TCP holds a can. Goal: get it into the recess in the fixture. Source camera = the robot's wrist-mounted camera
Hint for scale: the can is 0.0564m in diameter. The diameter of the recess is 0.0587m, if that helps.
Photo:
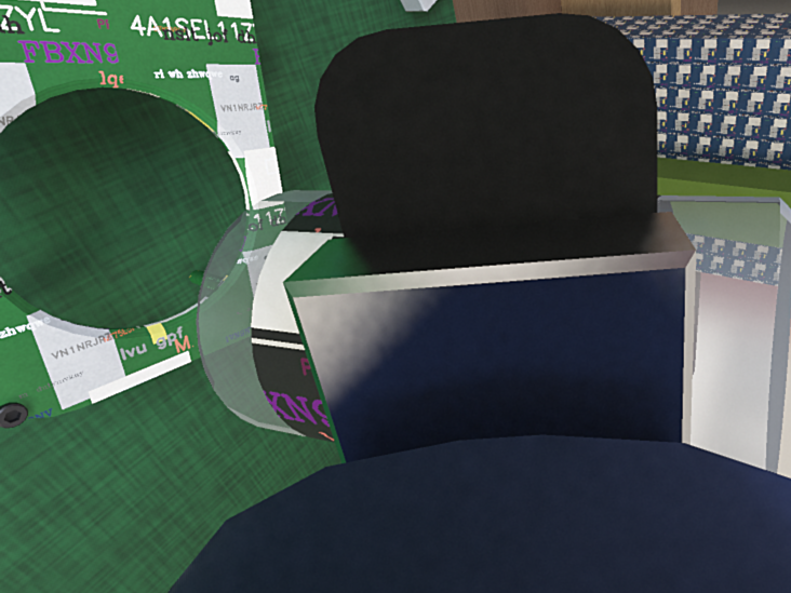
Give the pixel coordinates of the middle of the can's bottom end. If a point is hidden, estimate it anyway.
(301, 309)

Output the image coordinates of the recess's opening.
(140, 214)

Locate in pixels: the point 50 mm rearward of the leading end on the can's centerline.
(488, 329)

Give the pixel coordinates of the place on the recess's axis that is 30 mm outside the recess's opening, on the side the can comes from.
(215, 233)

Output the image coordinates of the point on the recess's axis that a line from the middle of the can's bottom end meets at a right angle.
(249, 241)

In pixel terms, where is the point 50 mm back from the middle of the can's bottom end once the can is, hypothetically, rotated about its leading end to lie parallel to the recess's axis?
(470, 362)

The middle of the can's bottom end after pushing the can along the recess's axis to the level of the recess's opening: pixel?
(196, 276)

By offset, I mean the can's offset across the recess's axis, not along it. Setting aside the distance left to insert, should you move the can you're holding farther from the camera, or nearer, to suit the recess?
Nearer

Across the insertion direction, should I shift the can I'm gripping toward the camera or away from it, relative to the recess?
I should shift it toward the camera.

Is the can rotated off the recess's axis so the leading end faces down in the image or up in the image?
down

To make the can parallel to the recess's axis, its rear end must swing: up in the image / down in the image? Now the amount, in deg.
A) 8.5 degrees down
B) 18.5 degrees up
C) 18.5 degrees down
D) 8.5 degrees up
A

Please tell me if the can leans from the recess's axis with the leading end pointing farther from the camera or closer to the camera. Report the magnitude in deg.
closer, 4.8 degrees
